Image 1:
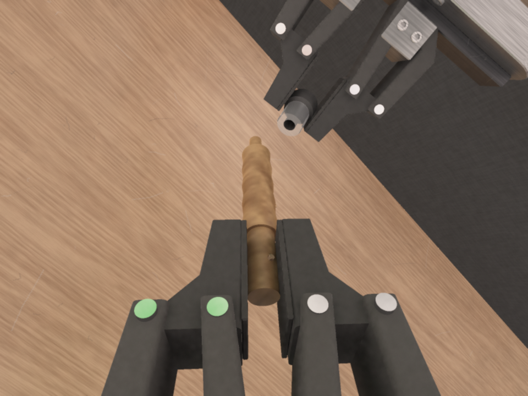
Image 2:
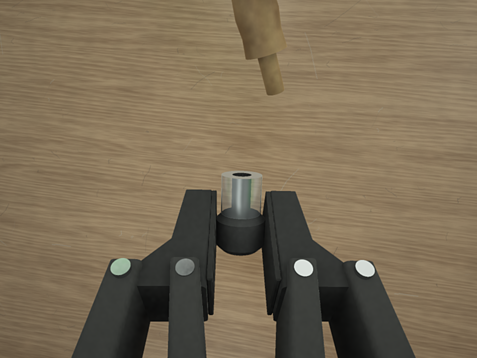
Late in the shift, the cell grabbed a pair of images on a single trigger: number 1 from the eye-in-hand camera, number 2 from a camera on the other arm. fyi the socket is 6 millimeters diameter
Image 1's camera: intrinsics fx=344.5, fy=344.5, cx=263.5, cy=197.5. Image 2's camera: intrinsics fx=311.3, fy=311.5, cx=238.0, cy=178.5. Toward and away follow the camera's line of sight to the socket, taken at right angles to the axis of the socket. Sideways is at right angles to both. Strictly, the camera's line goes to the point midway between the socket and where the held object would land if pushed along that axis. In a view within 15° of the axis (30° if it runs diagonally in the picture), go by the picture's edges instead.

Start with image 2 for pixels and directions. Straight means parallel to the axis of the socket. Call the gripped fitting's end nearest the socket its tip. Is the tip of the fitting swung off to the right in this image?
Yes.
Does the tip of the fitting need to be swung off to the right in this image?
No.
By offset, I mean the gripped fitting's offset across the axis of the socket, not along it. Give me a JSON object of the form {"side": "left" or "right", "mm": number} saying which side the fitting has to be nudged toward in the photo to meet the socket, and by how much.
{"side": "left", "mm": 9.0}
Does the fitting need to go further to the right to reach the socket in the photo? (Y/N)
N
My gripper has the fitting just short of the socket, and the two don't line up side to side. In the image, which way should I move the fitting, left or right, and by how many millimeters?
Left, 9.0 mm
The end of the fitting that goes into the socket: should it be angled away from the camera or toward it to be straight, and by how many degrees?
Toward the camera, 18.4°
